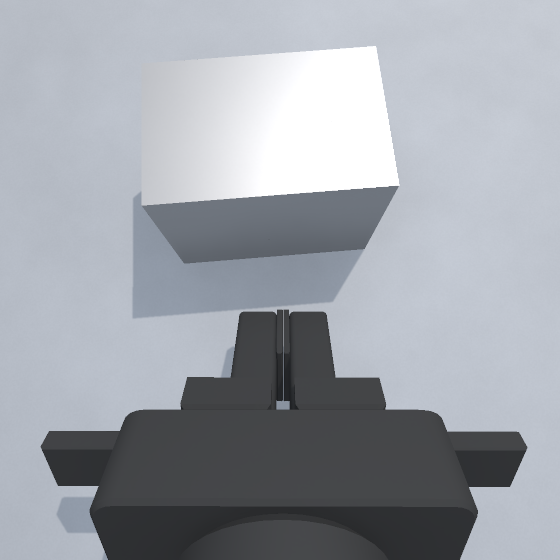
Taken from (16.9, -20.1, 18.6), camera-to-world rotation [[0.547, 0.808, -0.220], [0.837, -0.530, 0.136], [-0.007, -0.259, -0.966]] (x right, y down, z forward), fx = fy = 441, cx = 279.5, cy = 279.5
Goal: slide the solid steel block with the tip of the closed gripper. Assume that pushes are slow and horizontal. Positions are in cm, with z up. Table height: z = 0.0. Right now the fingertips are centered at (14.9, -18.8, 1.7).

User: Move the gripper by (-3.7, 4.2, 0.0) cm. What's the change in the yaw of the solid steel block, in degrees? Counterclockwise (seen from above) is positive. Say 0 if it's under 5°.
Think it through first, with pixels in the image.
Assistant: The push goes from (283, 333) to (318, 204).
In the image, it goes mostly up.
The center of mass is at (267, 168). Projected to the push's height, it's at (268, 184).
The push's line passes right of the center of mass.
Pushing up, right of the center of mass, turns it counterclockwise.
Answer: 14
